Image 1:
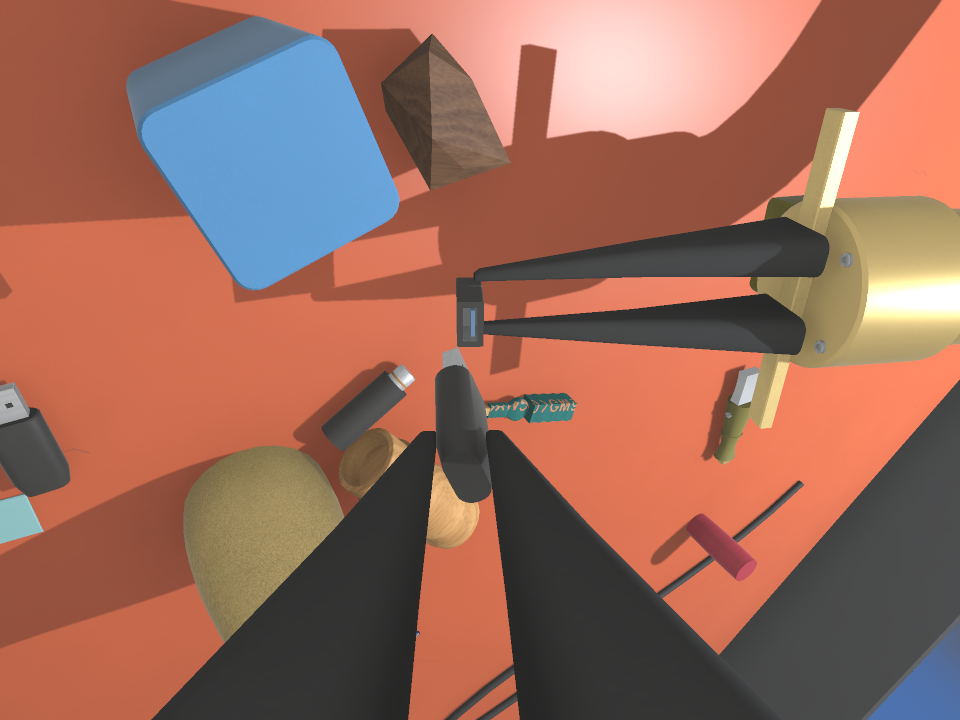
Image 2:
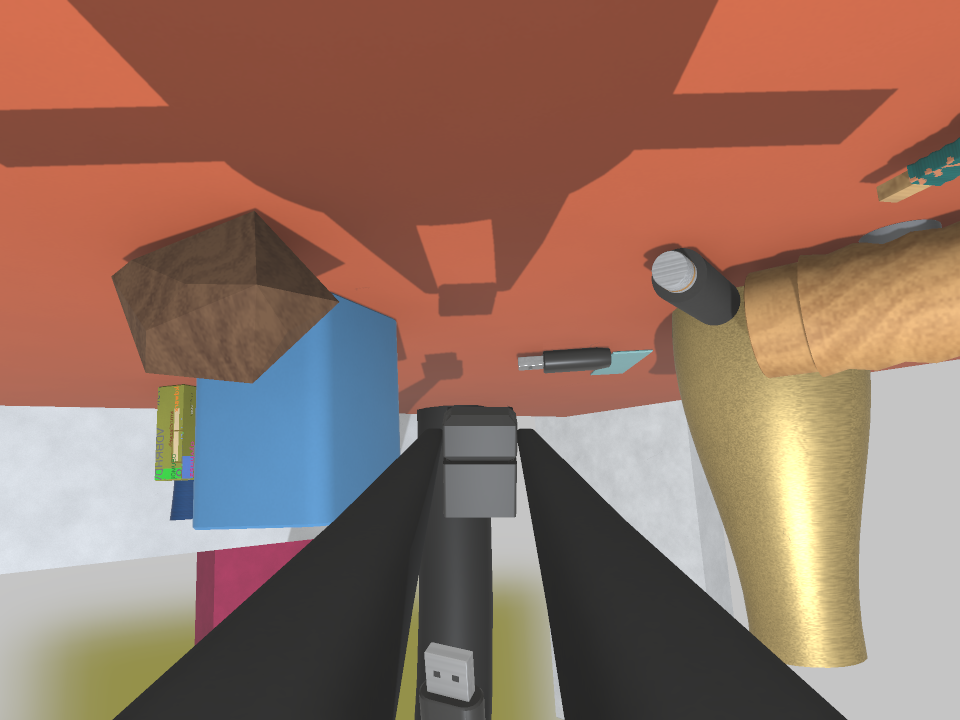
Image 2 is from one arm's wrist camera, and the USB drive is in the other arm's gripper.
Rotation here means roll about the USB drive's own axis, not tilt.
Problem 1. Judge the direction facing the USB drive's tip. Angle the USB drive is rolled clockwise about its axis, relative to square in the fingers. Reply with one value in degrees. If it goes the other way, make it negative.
+21.1
